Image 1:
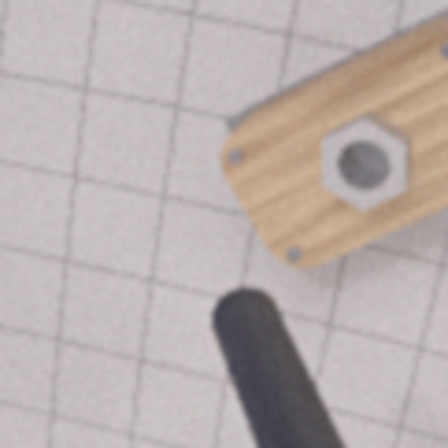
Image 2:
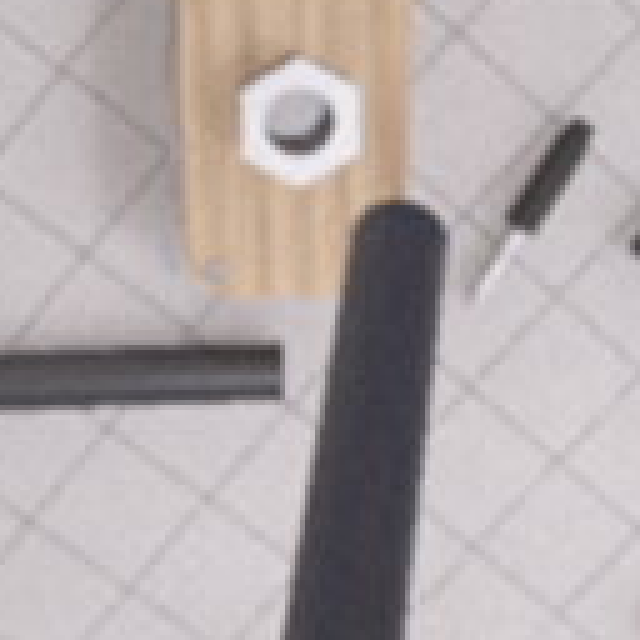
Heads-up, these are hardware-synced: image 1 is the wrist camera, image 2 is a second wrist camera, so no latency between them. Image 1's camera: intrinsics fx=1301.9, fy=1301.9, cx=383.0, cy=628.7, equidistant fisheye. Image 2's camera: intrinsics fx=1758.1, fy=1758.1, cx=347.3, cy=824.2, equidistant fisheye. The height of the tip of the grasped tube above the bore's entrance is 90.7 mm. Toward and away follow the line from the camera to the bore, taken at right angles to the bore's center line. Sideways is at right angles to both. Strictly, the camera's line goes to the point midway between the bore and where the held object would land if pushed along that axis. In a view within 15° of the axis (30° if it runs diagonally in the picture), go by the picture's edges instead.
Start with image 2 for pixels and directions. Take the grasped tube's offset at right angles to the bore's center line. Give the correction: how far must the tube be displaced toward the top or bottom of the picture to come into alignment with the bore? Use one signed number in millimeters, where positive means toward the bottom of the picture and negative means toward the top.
+5.0 mm
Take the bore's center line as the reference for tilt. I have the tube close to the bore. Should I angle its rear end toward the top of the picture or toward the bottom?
Top
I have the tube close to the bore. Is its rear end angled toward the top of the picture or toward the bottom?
Bottom
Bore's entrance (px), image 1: (363, 165)
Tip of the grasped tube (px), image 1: (244, 317)
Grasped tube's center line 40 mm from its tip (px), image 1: (291, 428)
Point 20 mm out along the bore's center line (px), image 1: (348, 191)
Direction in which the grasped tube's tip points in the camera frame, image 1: [-0.27, -0.61, 0.74]
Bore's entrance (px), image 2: (300, 122)
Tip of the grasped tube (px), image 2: (399, 238)
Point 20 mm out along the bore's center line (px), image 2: (313, 148)
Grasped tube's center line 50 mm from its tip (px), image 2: (359, 525)
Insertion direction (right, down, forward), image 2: [-0.14, -0.57, 0.81]
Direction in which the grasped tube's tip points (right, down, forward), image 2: [0.10, -0.82, 0.56]
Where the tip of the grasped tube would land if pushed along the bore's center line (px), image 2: (313, 94)
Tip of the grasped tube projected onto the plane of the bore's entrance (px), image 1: (341, 166)
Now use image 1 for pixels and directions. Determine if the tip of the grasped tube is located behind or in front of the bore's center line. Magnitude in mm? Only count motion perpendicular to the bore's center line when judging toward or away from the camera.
Behind, 3.1 mm
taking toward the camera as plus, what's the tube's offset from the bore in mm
-3.1 mm
